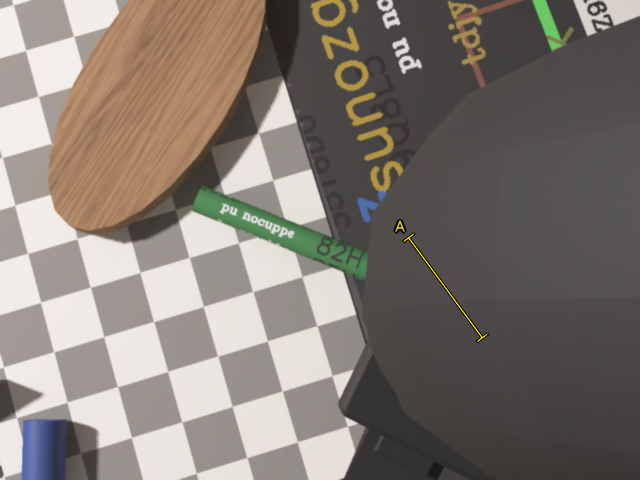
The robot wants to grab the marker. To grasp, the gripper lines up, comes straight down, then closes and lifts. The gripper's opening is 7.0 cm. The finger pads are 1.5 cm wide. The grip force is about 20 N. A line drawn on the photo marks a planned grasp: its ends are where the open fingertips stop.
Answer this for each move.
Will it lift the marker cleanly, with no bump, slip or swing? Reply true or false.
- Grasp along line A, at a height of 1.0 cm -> false
